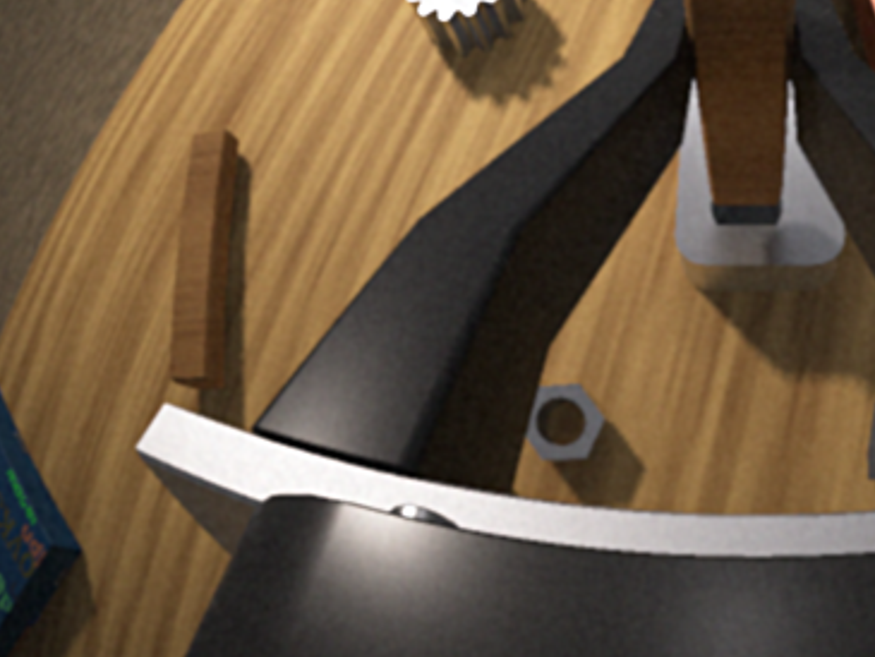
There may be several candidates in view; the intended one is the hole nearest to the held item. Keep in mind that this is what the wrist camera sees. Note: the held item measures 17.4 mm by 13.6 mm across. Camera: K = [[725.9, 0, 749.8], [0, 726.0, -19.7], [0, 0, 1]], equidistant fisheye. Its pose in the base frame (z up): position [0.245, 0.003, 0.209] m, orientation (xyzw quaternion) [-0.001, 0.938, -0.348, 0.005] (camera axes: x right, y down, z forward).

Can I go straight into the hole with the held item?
Yes. It's lined up and straight, so slide it straight in.
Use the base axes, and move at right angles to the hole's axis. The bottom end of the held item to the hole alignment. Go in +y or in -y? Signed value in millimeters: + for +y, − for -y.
0
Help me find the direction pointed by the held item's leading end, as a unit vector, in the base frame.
[0.00, 0.00, -1.00]
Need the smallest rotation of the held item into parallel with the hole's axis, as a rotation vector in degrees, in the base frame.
[0, 0, 0]
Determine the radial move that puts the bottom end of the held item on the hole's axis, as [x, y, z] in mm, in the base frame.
[0.1, -0.1, 0.0]
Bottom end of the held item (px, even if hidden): (746, 187)
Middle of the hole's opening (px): (746, 206)
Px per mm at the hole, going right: 4.0
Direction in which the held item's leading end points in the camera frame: [0.01, 0.65, 0.76]
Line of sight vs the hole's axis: 23 degrees
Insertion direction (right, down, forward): [0.01, 0.65, 0.76]
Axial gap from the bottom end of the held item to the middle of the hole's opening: 11 mm
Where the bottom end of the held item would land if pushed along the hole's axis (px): (747, 206)
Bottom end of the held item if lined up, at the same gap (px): (746, 187)
